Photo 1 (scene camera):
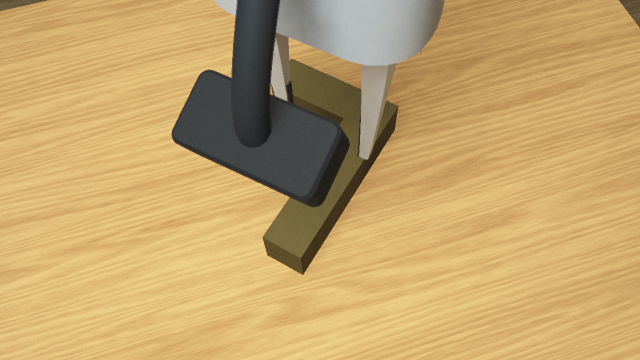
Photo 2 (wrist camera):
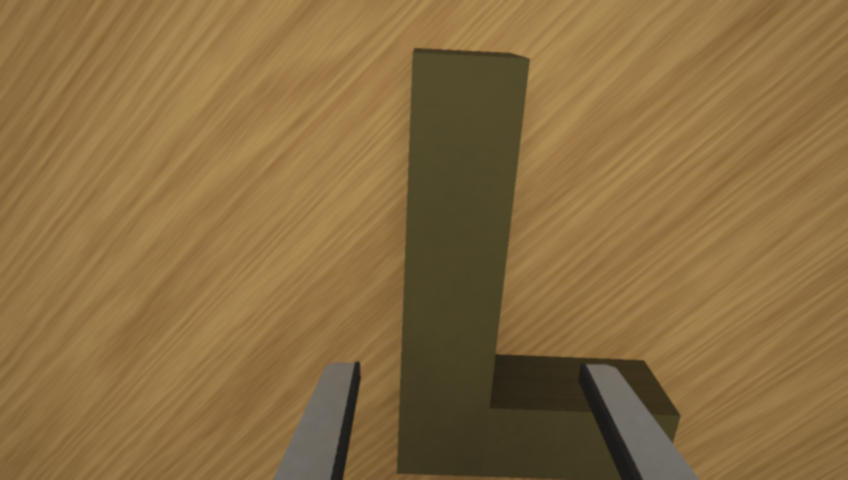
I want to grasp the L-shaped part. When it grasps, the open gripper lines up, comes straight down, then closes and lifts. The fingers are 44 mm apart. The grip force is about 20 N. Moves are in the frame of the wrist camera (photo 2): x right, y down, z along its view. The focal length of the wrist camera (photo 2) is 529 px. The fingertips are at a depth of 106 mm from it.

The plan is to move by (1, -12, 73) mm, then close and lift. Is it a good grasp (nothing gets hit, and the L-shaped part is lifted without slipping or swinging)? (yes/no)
yes
